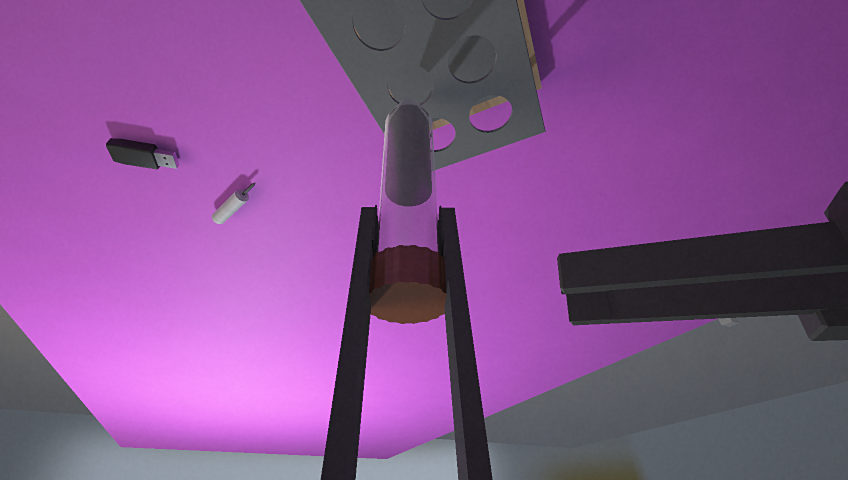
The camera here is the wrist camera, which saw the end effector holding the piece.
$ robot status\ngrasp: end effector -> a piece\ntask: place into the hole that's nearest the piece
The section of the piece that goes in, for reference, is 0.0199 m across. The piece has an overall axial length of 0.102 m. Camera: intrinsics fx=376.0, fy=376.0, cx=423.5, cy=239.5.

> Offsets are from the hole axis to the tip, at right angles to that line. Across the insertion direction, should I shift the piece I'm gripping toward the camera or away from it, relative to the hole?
I should shift it toward the camera.
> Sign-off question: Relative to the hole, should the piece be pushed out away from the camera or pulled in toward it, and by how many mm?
In toward the camera, 3.6 mm
